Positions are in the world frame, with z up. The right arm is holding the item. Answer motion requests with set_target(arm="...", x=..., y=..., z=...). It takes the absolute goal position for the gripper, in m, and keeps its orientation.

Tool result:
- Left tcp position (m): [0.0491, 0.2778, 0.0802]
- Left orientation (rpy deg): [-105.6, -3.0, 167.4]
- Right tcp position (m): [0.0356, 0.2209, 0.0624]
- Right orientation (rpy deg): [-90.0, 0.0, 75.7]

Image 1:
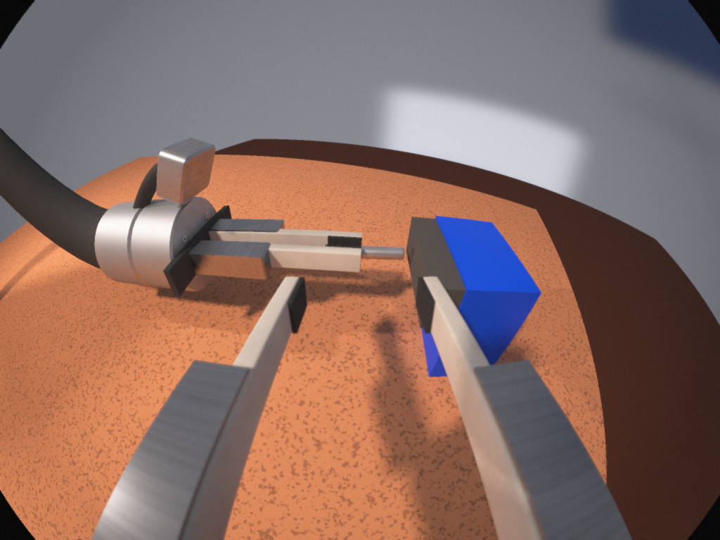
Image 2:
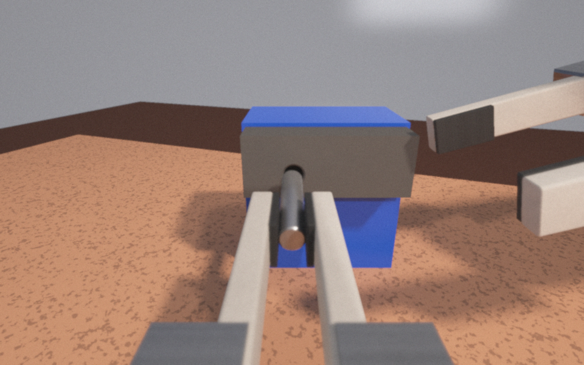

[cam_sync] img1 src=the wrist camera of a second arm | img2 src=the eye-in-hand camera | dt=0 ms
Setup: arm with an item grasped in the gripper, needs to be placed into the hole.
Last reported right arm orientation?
[-90.0, 0.0, 75.7]
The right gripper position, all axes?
[0.0356, 0.2209, 0.0624]
